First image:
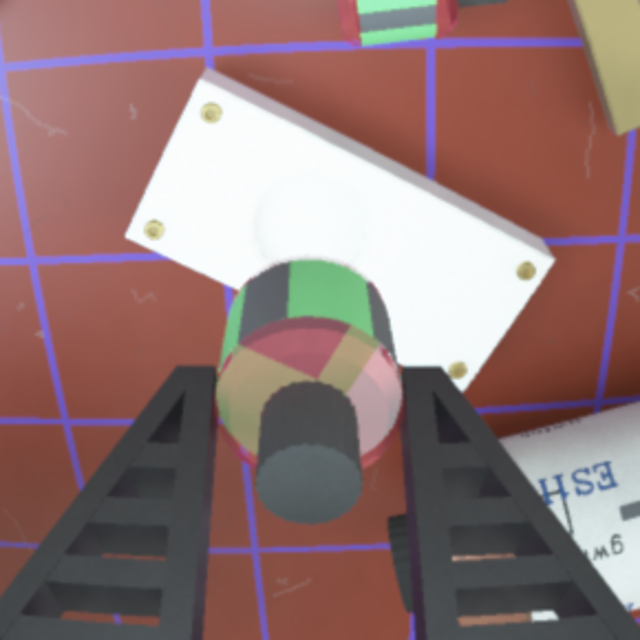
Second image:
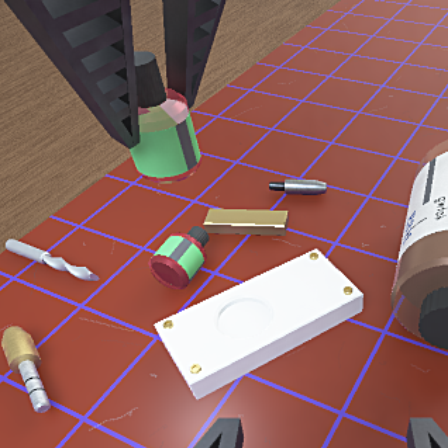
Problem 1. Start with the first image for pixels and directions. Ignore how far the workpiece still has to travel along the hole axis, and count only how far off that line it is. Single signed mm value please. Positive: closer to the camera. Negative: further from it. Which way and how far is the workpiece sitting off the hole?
17.1

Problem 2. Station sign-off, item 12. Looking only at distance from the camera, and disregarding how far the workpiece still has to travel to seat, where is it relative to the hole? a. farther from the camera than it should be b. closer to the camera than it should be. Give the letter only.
b

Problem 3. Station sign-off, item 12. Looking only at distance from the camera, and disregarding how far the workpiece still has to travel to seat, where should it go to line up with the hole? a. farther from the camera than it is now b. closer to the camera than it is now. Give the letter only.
a
